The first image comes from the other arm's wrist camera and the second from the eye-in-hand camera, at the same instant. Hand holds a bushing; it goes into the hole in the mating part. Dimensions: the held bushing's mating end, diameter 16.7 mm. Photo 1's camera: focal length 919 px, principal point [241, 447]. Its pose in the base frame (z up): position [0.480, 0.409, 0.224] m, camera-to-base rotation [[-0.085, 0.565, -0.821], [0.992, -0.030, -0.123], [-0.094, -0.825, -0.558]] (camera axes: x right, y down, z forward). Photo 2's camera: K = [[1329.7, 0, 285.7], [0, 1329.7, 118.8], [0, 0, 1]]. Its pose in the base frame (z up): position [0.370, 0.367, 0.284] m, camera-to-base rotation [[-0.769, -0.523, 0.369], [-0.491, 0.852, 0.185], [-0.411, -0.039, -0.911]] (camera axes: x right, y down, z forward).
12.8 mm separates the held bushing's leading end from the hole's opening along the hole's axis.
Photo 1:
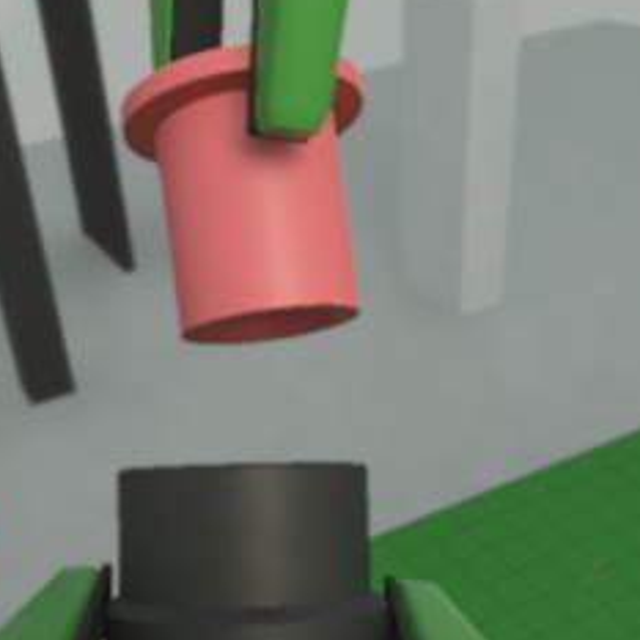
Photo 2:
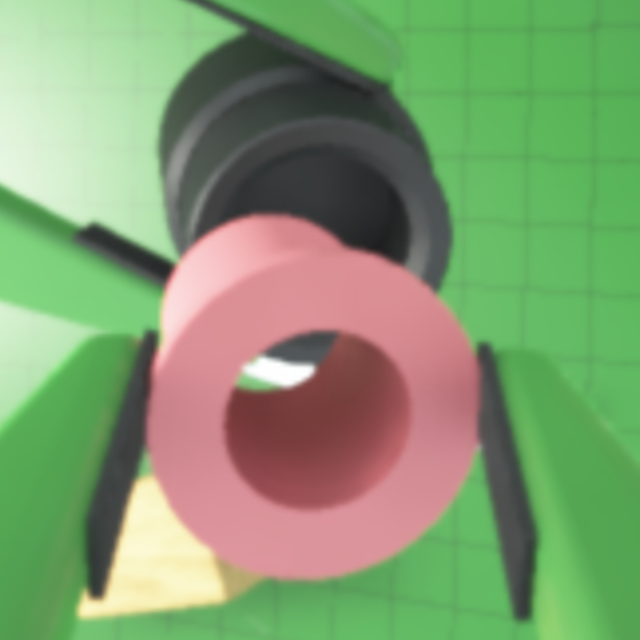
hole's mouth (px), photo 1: [242, 466]
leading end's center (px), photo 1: [270, 326]
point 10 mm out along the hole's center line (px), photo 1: [239, 365]
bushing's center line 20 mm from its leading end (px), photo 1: [241, 116]
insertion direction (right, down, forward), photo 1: [0.02, 1.00, -0.04]
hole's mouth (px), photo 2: [322, 248]
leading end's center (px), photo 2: [266, 315]
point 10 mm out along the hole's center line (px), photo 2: [341, 292]
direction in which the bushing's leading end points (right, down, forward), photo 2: [-0.18, -0.19, 0.97]
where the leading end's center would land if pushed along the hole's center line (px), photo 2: [249, 255]
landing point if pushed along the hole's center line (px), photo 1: [273, 464]

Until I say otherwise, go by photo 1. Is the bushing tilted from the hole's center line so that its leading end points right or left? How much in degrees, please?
right, 6°

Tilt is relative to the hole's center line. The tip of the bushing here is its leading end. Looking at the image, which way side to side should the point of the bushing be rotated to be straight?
Left

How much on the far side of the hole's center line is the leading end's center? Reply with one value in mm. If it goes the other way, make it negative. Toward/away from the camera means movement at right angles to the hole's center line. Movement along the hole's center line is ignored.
-5.9
